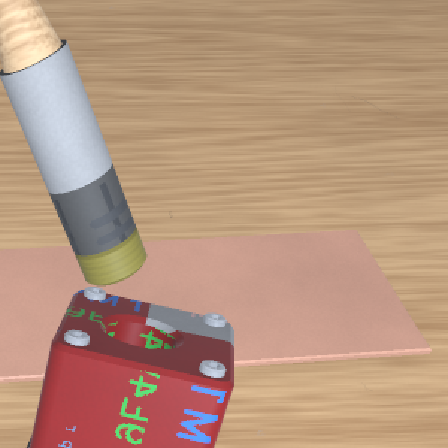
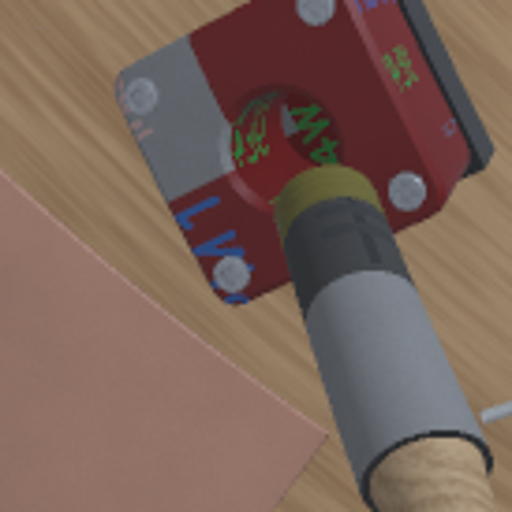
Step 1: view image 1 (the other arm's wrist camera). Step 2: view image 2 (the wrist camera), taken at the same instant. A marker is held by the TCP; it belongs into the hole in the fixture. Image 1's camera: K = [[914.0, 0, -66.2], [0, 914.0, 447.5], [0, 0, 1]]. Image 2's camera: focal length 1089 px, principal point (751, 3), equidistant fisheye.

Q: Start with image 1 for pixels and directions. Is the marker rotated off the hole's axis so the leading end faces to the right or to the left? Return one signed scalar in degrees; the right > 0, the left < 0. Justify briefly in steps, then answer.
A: Leading end at (117, 270)
50 mm back along its center line: (34, 62)
If it were straight, that would be at (172, 36)
The difference has a component of 127.1 px to the left
At about 4.89 px/mm, that's 127.1 / 4.89 = 26.0 mm
Its back end leans asin(26.0 / 50) = 31° that way, so its leading end points to the right
Answer: 31
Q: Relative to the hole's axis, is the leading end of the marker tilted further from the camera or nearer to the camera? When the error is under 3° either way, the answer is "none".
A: further
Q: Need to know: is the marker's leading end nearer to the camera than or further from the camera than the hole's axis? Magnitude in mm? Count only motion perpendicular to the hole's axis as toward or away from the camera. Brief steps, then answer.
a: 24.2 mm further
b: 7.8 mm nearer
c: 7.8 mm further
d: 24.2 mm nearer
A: Image 1: leading end at (117, 270), hole at (141, 331)
Image 2: leading end at (324, 205), hole at (280, 150)
Let g be the gap along the axis, d the offset away from image 1's camera, and s the offset to the right in image 1
s ≈ -9.2 mm
In image 1 it looks 12.3 mm out along the axis: 0.94 g + 0.35 d + 0.01 s = 12.3
In image 2 it looks -1.0 mm out along the axis: 0.34 g + 0.94 d - 0.09 s = -1.0
Solving: g = 16.1 mm, d = -7.8 mm
Answer: b
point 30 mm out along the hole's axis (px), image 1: (173, 210)
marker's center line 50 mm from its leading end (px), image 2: (424, 471)
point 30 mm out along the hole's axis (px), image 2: (217, 191)
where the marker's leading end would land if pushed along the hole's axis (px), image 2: (349, 181)
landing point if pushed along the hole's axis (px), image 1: (101, 334)
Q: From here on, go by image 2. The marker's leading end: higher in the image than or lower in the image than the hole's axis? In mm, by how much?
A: lower, 4.9 mm
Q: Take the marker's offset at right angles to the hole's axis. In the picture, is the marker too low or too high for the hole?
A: It's too low in the picture.
